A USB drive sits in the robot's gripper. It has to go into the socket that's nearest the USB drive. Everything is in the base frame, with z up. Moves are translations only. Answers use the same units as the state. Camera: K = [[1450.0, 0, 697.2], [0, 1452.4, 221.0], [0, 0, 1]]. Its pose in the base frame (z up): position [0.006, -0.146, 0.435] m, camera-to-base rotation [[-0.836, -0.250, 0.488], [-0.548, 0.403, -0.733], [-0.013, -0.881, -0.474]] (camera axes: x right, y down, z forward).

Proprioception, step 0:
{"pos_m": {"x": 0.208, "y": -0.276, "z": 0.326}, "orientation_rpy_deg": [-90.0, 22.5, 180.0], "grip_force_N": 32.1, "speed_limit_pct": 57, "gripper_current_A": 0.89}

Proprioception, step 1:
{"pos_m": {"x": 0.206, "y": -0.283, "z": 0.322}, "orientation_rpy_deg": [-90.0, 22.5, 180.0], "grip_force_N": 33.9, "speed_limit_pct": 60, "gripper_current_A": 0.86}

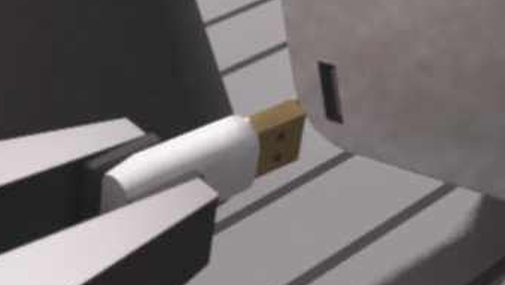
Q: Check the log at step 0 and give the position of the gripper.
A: {"x": 0.208, "y": -0.276, "z": 0.326}
